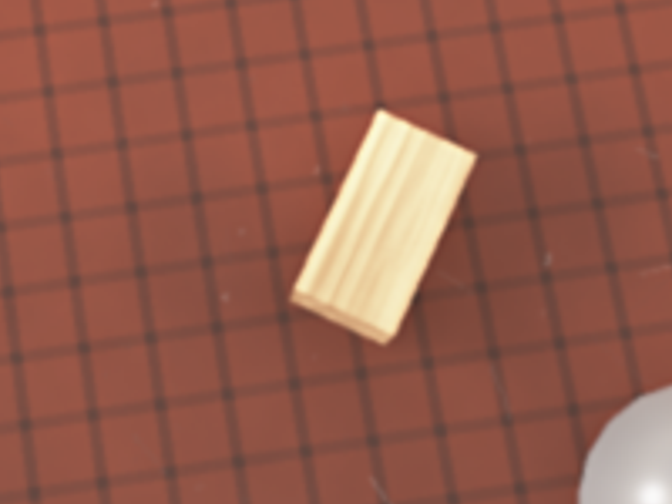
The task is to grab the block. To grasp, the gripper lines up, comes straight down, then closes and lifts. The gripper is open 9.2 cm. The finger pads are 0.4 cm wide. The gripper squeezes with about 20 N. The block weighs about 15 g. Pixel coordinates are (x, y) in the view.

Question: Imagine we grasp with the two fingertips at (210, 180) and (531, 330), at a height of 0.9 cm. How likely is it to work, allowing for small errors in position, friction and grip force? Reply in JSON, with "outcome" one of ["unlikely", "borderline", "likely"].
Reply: {"outcome": "likely"}
